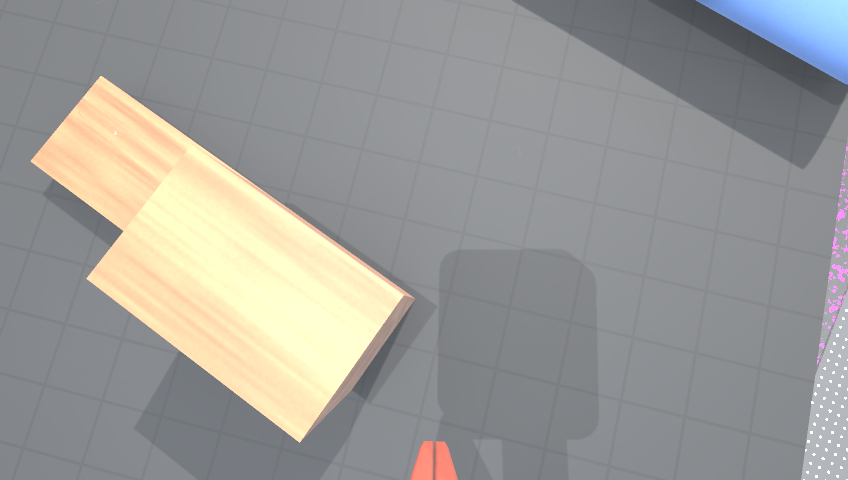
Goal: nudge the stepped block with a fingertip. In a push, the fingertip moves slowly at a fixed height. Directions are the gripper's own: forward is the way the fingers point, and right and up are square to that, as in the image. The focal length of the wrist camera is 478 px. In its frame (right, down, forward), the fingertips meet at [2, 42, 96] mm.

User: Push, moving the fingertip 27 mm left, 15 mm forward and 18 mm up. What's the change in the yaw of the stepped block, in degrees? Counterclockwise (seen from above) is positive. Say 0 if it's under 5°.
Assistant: 0

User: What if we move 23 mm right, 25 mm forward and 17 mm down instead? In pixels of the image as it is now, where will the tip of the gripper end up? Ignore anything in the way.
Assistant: [522, 406]

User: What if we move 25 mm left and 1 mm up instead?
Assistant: [308, 440]
